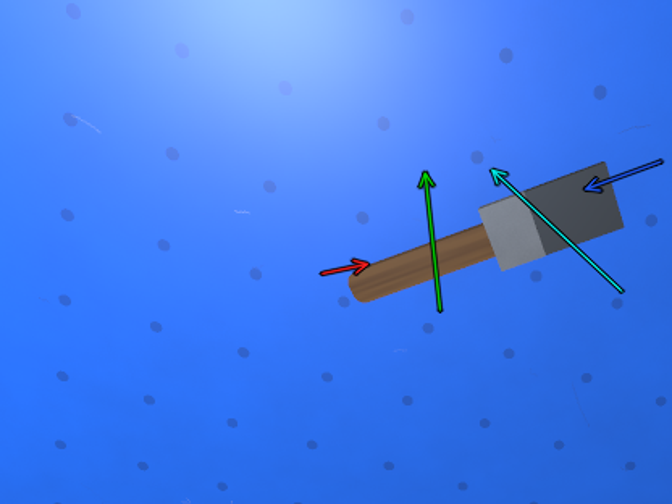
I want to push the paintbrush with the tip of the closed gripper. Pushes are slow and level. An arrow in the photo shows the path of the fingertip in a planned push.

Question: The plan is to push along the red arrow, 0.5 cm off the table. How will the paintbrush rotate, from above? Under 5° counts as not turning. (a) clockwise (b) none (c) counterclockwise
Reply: b
